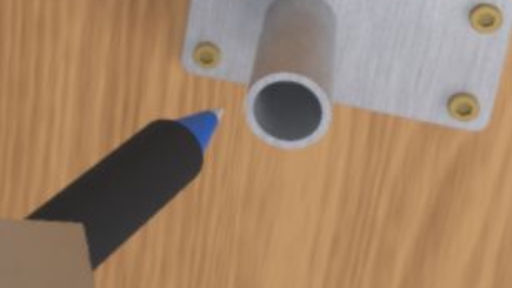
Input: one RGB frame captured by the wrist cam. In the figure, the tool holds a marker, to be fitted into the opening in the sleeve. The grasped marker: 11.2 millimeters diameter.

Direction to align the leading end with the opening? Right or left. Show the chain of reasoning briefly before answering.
Leading end at (220, 109), opening at (287, 111)
Gap along the axis ≈ 7.1 mm
Pushed straight in, it lands at (225, 93)
Its miss has a component of 64.2 px left
Scale that way ≈ 5.85 px/mm
Offset = 64.2 / 5.85 = 11.0 mm
Answer: right
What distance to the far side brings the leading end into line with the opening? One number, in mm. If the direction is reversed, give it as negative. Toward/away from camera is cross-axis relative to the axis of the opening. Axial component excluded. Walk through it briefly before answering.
Leading end at (220, 109), opening at (287, 111)
Gap along the axis ≈ 7.1 mm
Pushed straight in, it lands at (225, 93)
Its miss has a component of 3.0 px to the near side
Scale that way ≈ 5.05 px/mm
Offset = 3.0 / 5.05 = 0.6 mm
Answer: 0.6
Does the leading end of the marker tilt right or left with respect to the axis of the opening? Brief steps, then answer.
Leading end at (220, 109)
30 mm back along its center line: (144, 173)
If it were straight, that would be at (198, 190)
The difference has a component of 56.9 px left
At about 6.74 px/mm, that's 56.9 / 6.74 = 8.4 mm
Its back end leans asin(8.4 / 30) = 16° that way, so its leading end points right
Answer: right
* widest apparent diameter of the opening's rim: 70 px
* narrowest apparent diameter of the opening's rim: 60 px
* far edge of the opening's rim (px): (280, 140)
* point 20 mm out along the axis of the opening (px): (279, 161)
